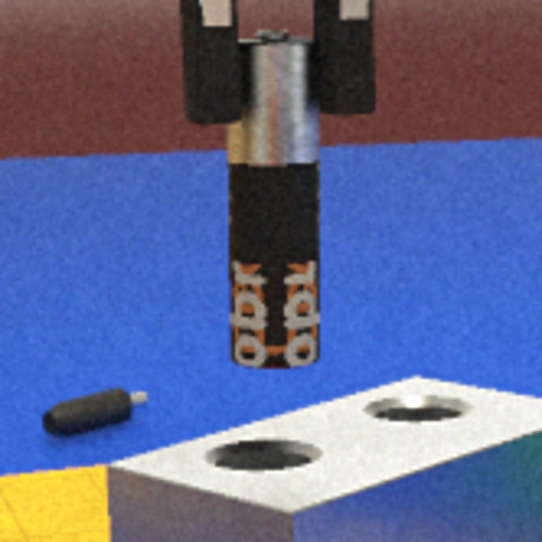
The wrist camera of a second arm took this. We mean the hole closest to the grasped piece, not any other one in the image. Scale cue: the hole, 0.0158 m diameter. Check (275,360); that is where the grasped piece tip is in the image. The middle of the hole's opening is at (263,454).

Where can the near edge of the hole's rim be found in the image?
(263,468)
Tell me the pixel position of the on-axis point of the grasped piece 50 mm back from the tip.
(272,39)
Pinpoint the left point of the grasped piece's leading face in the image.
(230,360)
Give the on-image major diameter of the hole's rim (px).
99 px
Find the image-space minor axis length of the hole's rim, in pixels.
26 px
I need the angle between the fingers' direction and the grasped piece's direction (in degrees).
2°
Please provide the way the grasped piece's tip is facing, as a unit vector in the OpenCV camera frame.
[0.02, 0.97, 0.25]
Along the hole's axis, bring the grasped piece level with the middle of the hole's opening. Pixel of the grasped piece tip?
(277,441)
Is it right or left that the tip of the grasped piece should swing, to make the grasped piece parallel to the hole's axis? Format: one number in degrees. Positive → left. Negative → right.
-1
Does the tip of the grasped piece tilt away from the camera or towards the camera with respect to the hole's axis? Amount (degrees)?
0°
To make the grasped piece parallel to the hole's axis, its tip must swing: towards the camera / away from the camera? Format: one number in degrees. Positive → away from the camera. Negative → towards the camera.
0
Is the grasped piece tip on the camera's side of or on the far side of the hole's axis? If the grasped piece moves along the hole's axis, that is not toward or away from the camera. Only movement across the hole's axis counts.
Far side
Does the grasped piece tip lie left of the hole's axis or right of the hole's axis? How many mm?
Right, 2.4 mm
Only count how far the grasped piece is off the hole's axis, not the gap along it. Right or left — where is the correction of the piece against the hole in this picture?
Left
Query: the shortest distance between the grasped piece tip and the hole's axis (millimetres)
8.1 mm
